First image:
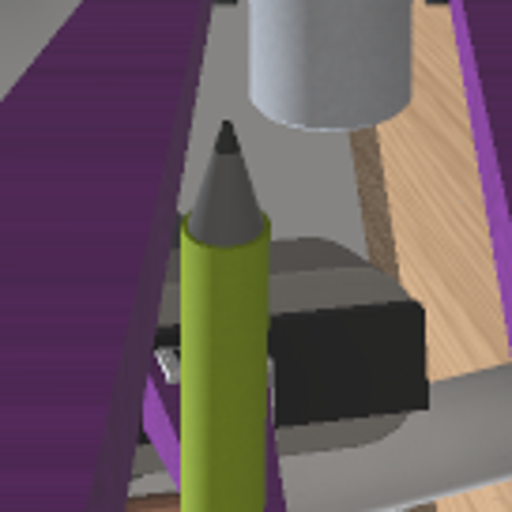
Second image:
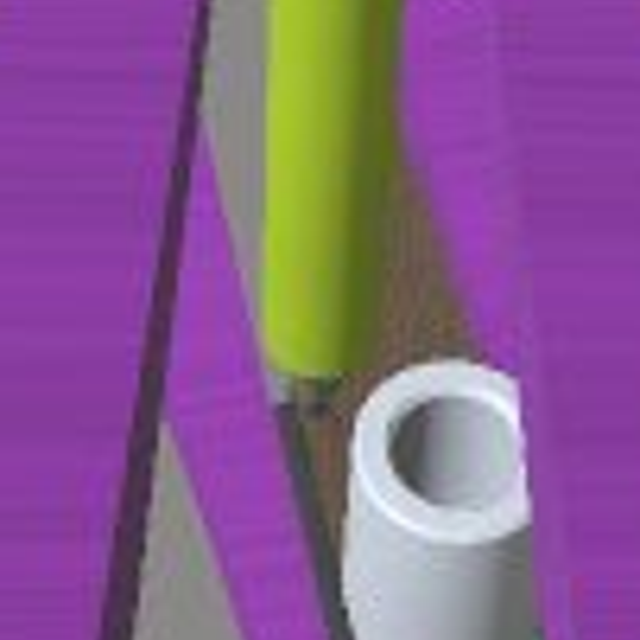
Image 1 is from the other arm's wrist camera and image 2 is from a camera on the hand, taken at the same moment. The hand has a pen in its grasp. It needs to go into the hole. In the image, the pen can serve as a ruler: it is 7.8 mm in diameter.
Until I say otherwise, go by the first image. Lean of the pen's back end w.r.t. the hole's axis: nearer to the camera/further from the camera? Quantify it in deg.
Further, 4°

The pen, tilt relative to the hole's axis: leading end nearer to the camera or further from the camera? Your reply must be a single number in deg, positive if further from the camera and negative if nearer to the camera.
-4

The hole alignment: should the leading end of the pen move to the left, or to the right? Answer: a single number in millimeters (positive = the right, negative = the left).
9.1

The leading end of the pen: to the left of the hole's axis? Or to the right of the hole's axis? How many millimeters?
Left, 9.1 mm

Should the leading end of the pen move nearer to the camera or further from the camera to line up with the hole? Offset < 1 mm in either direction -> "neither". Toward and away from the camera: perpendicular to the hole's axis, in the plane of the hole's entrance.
Further

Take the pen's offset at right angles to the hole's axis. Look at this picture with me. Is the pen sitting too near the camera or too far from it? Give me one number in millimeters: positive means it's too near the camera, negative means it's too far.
+3.8 mm

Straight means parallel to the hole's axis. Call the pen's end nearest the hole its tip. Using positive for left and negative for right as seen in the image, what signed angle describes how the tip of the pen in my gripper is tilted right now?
-2°

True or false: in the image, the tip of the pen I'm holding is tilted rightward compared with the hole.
True

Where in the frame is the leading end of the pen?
[227, 121]

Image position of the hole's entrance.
[331, 97]

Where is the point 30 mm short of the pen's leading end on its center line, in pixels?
[223, 415]

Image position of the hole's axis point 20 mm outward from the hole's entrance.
[331, 300]

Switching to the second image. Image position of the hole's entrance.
[457, 445]

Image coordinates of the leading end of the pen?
[316, 413]

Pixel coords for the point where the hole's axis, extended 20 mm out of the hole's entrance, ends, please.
[481, 248]

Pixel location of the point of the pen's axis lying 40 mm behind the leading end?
[335, 24]

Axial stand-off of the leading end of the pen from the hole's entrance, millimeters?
0.4 mm

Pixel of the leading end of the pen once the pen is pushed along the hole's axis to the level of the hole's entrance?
[316, 416]

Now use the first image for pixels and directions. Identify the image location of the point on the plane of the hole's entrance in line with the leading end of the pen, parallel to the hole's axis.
[227, 117]

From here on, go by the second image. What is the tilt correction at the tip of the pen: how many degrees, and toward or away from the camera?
4° toward the camera

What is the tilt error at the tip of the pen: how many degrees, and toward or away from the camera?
4° away from the camera
